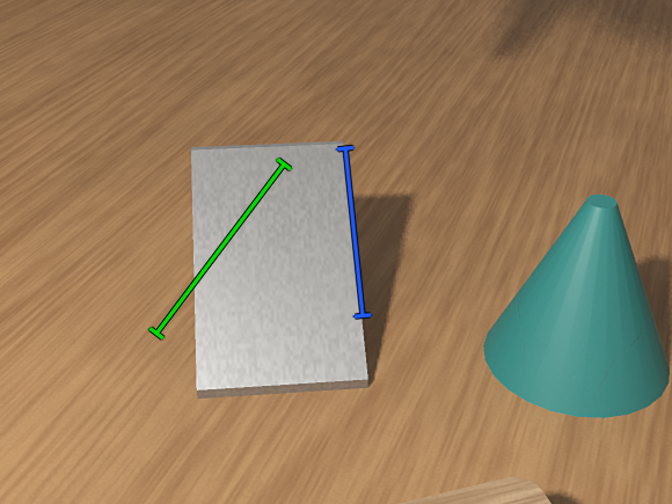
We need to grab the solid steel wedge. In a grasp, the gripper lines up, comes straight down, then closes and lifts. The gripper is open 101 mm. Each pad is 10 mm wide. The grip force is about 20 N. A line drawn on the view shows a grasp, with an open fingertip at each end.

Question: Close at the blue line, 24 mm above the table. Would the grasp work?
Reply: No.
